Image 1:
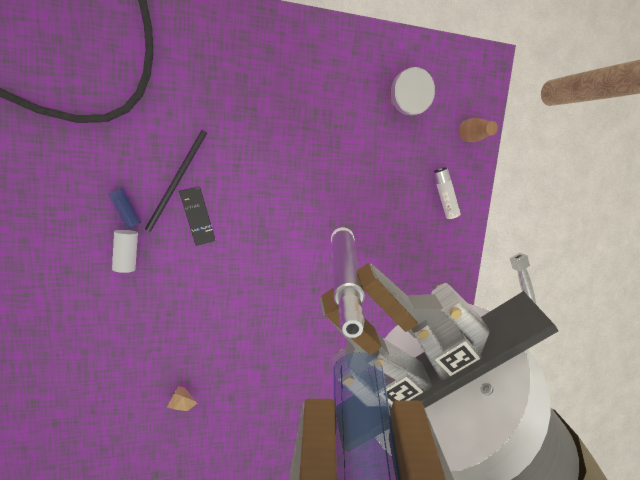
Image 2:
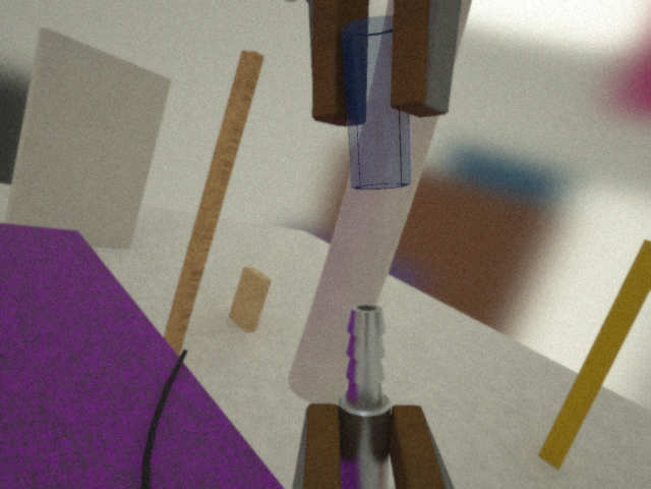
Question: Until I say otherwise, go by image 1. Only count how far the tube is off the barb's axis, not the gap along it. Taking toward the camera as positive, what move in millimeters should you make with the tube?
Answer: -4.9 mm
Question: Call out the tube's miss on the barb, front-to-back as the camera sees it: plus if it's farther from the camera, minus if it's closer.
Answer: -4.9 mm
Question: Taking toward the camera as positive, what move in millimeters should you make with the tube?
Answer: -4.9 mm
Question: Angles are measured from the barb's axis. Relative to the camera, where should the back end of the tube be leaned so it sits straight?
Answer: Toward the camera
